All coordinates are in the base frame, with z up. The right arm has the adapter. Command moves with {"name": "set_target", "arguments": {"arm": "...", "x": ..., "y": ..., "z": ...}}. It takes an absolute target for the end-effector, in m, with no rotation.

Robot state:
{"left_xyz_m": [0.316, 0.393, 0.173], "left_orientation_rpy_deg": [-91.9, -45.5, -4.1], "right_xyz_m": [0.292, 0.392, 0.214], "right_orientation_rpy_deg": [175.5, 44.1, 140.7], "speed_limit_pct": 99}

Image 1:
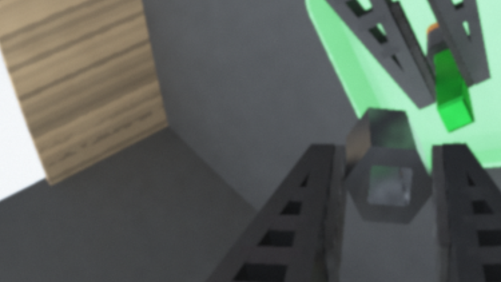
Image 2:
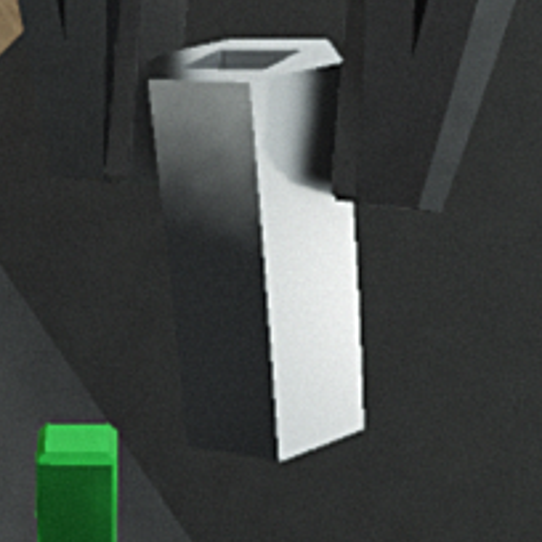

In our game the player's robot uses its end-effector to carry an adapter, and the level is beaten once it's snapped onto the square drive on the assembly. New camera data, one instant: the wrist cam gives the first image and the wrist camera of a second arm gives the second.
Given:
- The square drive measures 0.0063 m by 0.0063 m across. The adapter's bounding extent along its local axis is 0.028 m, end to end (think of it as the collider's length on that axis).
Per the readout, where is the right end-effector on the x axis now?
0.292
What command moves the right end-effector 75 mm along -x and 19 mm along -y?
{"name": "set_target", "arguments": {"arm": "right", "x": 0.217, "y": 0.373, "z": 0.214}}
